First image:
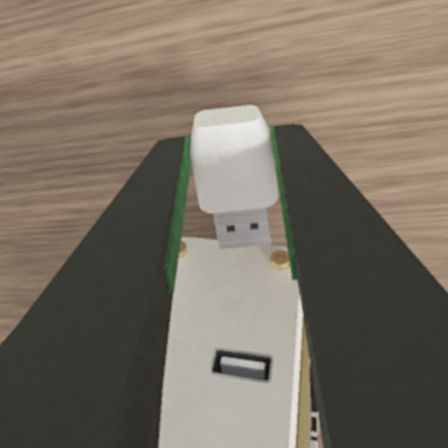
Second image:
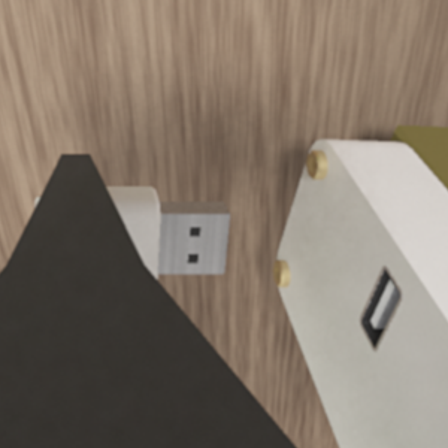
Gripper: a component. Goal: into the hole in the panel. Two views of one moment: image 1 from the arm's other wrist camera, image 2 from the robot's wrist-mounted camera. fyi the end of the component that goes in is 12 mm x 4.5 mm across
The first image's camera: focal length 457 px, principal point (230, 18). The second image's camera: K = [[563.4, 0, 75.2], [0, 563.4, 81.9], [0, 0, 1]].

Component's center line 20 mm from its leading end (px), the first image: (234, 167)
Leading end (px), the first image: (245, 239)
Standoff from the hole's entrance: 20.8 mm

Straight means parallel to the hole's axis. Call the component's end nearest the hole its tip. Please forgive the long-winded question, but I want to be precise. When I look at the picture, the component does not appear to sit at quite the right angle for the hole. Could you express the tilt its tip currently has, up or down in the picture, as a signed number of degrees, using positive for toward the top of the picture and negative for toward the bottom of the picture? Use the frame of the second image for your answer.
+1.9°

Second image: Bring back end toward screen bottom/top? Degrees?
Toward screen top, 1.9°
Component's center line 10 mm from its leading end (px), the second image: (166, 237)
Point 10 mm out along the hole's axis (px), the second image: (315, 307)

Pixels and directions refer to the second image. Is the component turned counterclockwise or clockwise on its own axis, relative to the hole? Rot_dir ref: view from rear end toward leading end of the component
Counterclockwise
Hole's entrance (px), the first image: (241, 364)
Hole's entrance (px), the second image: (380, 309)
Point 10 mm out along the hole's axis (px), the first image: (238, 331)

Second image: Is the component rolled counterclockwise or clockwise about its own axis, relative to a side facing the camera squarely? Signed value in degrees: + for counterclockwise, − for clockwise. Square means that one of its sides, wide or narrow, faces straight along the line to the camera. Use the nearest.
-33.5
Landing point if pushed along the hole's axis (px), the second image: (342, 241)
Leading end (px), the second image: (224, 237)
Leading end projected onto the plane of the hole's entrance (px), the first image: (251, 306)
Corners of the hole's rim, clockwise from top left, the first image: (216, 349), (271, 357), (268, 381), (211, 372)

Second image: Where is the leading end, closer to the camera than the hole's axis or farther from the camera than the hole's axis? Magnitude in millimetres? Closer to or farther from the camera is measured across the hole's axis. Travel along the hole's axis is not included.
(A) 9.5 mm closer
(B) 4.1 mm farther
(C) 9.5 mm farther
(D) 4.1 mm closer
C

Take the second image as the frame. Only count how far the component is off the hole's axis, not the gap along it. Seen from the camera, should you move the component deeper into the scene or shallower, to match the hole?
Shallower

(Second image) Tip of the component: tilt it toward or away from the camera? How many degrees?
Away, 2.0°

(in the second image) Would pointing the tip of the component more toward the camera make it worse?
Yes
